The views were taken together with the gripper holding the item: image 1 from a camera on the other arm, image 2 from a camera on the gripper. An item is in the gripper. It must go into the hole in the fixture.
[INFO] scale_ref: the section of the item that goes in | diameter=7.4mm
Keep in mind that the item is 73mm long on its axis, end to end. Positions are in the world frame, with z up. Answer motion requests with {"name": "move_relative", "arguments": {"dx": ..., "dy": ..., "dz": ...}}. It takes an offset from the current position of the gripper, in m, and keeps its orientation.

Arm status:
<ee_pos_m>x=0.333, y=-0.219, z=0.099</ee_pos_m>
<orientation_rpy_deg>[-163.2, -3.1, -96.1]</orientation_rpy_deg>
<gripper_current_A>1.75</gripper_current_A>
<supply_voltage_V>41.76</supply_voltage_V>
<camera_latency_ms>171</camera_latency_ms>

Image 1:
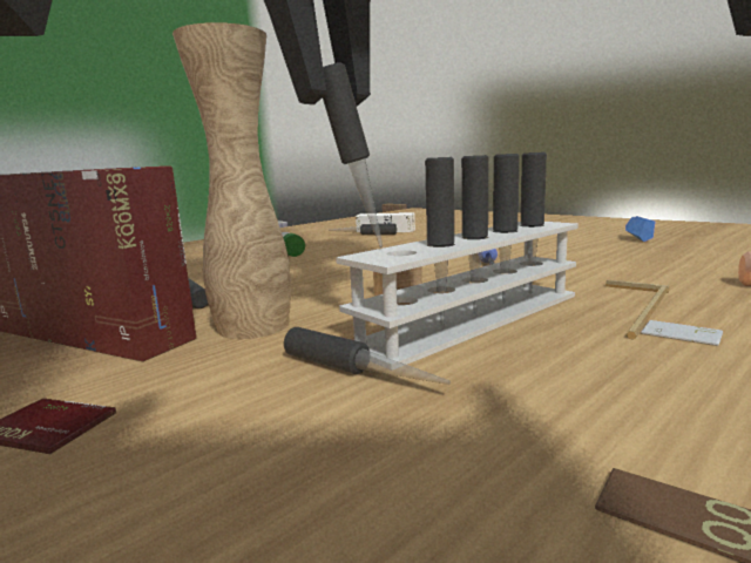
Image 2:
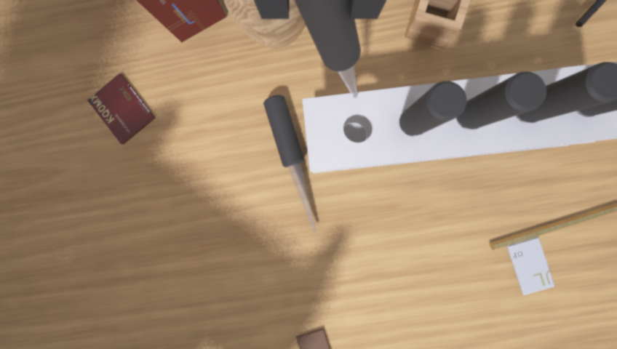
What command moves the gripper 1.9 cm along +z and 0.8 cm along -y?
{"name": "move_relative", "arguments": {"dx": 0.000, "dy": -0.008, "dz": 0.019}}
